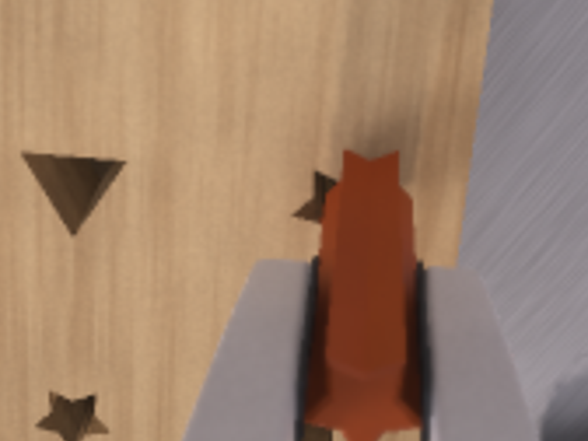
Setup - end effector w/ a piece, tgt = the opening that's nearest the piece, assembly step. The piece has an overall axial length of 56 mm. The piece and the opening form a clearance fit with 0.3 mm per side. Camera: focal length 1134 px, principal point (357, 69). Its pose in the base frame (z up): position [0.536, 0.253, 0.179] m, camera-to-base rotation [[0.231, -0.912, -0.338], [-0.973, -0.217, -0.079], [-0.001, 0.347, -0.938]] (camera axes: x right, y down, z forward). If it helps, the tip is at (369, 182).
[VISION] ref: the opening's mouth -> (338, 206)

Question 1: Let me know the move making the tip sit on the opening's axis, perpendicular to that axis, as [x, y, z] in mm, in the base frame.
[-5.0, 3.5, 0.0]
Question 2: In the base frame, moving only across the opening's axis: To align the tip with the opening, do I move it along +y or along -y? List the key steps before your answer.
Move right ≈ -4.5 mm, along [0.22, -0.98, 0.00]
Move farther from the camera ≈ 4.1 mm, along [-0.98, -0.22, 0.00]
y: -4.5 × -0.98 + 4.1 × -0.22 = 3.5 mm
=> +y
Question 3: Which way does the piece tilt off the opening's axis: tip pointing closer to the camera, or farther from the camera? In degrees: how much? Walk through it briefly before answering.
If it were straight, the piece would be seen about 26° from end-on
It's seen about 22° from end-on
Its rear end leans 26 - 22 = 4° closer to the camera, so its tip points farther from the camera
=> farther, 4°
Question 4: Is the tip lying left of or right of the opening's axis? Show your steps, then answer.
Tip at (369, 182), opening at (338, 206)
Gap along the axis ≈ 0.5 mm
Pushed straight in, it lands at (369, 180)
Its miss has a component of 31.3 px right
Scale that way ≈ 6.95 px/mm
Offset = 31.3 / 6.95 = 4.5 mm
=> right
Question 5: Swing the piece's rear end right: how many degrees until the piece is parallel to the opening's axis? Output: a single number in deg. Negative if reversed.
1
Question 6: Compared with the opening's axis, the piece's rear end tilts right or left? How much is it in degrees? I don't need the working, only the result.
left, 1°
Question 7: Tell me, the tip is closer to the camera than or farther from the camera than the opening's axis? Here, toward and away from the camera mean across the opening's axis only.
closer
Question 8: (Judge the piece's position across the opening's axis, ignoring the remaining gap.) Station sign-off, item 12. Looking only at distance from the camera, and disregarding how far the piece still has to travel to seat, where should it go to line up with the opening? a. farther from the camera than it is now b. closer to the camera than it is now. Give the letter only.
a
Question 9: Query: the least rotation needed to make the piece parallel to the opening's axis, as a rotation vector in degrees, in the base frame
[2, -3, 0]
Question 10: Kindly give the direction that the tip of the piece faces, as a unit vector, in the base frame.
[-0.06, -0.03, -1.00]
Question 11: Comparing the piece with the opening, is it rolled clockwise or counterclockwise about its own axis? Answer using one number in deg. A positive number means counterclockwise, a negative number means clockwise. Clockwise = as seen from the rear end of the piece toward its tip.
3
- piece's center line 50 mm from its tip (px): (364, 372)
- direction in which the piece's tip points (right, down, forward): [0.02, -0.29, 0.96]
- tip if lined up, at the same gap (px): (337, 207)
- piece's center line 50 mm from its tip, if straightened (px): (373, 399)
